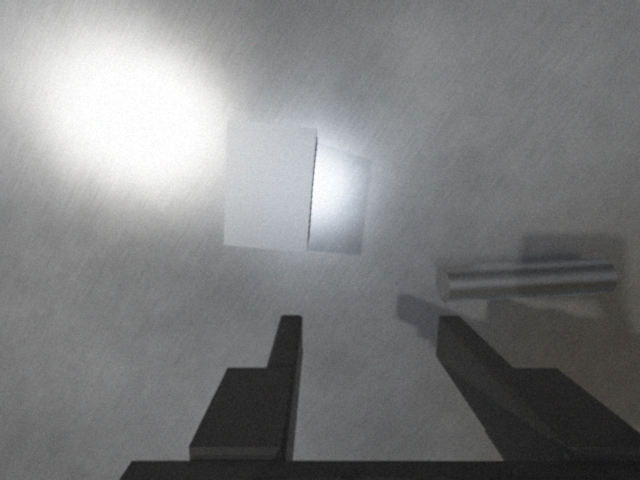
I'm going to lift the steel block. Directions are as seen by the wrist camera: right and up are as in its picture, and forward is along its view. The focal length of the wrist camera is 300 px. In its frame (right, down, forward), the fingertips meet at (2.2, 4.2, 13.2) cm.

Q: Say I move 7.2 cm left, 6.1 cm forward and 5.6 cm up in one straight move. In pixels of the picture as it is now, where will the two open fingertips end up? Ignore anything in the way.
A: (196, 218) and (287, 219)

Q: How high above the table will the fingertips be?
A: 4.3 cm

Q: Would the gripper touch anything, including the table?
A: Yes.
